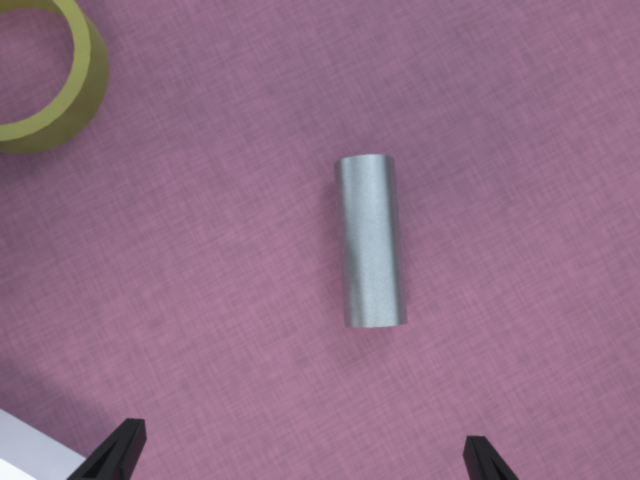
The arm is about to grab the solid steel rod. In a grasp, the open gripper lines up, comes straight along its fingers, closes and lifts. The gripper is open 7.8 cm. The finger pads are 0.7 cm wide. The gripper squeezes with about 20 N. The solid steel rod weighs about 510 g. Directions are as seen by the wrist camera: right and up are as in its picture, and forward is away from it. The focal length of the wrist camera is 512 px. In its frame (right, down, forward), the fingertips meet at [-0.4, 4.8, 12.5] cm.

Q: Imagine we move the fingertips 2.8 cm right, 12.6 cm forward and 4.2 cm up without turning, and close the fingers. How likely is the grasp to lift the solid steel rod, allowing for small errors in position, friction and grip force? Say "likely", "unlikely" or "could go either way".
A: could go either way

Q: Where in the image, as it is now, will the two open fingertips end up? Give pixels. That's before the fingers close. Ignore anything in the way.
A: [290, 248] and [449, 256]

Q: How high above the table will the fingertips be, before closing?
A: 2.4 cm
